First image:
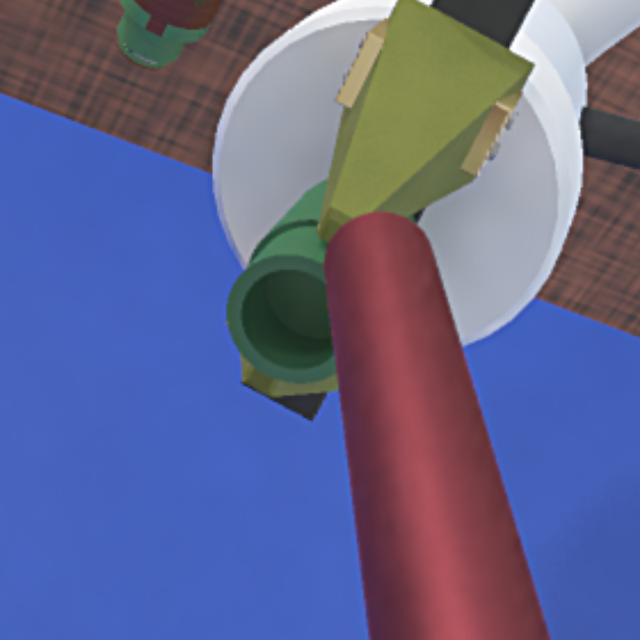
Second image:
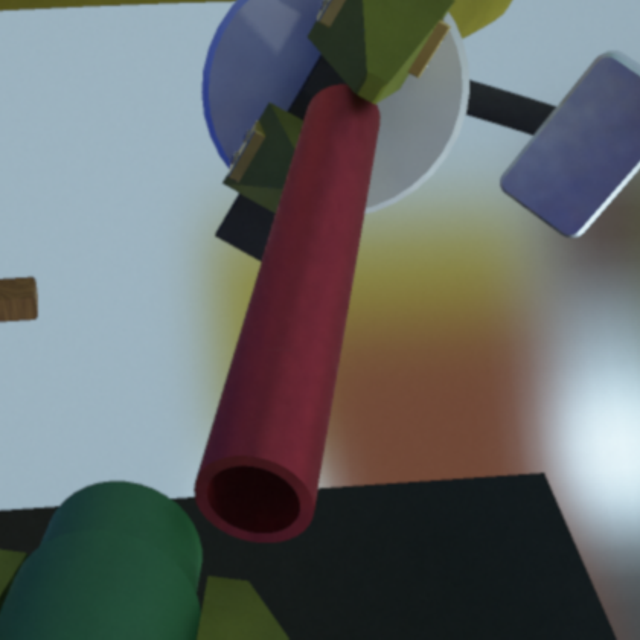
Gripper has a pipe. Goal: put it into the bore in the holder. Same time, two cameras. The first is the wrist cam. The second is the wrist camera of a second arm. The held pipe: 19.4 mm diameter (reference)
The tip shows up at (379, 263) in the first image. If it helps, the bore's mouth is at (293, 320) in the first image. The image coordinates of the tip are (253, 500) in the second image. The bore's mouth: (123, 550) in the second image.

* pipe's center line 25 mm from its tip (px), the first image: (391, 320)
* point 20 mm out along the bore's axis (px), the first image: (260, 363)
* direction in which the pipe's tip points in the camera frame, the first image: [-0.17, -0.35, 0.92]
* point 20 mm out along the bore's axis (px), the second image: (141, 487)
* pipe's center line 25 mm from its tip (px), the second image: (277, 397)
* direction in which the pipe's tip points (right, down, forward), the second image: [-0.25, 0.55, -0.80]
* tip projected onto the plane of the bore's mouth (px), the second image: (251, 515)
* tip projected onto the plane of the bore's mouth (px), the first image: (384, 255)
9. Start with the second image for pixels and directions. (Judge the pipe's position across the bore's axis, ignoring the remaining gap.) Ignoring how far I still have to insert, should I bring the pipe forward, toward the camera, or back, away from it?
I should bring it back.
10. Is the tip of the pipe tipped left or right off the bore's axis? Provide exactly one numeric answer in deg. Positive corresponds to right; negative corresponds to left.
-4.3
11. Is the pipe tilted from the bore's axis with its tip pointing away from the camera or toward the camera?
away
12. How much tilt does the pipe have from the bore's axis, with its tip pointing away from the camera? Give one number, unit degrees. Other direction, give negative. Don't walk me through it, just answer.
17.1
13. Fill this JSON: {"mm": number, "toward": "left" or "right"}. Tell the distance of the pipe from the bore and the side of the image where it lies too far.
{"mm": 19, "toward": "right"}
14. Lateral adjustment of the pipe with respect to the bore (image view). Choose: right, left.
Left
